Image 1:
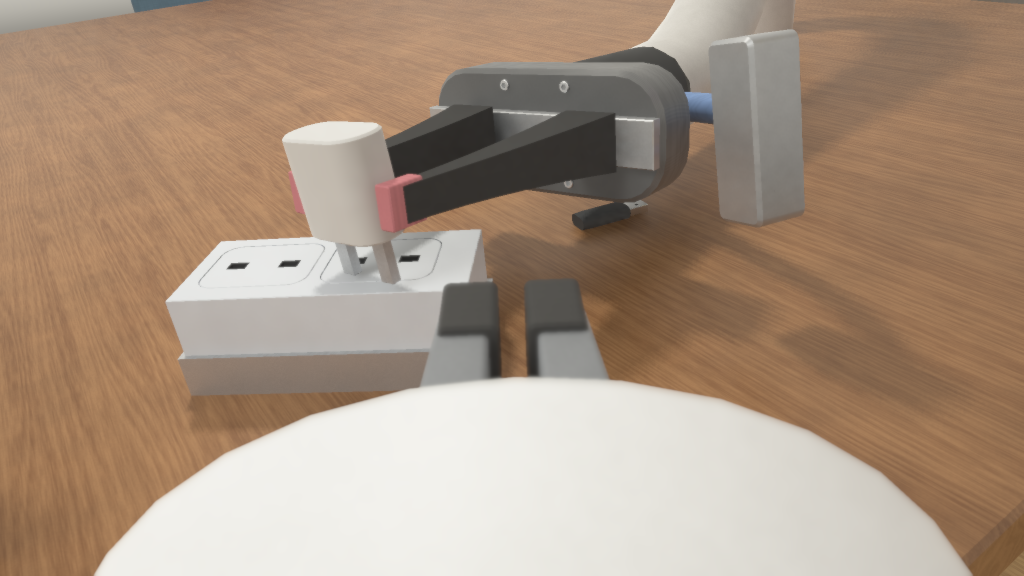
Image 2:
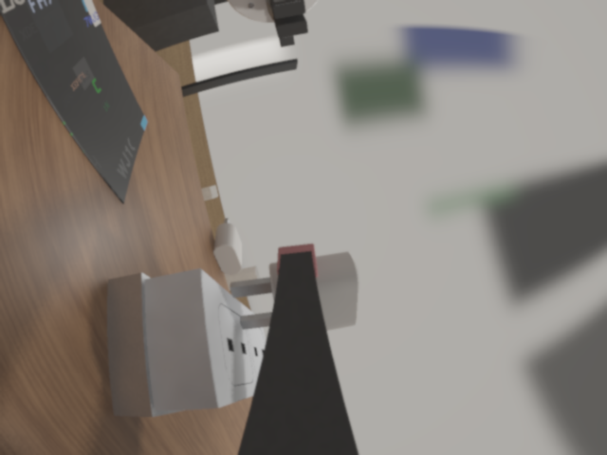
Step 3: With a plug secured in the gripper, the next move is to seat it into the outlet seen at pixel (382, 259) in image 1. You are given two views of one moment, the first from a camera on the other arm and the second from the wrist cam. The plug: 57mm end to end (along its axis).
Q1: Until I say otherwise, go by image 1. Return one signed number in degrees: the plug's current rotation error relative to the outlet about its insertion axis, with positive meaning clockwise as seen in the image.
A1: 34
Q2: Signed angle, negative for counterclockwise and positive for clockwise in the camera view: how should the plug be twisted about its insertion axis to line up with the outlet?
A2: -34°
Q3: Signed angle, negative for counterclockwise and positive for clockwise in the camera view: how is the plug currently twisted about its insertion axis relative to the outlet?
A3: 34°
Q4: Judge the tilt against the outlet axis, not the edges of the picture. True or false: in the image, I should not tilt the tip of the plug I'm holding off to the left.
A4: False
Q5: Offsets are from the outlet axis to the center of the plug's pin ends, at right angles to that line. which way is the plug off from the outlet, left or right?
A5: left
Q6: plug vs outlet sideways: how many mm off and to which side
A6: 5.3 mm, left
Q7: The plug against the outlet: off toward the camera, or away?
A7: toward the camera
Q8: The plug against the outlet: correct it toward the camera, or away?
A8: away
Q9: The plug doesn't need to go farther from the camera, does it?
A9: Yes, it does.
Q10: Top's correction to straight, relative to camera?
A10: 4° toward the camera.
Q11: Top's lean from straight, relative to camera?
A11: 4° away from the camera.
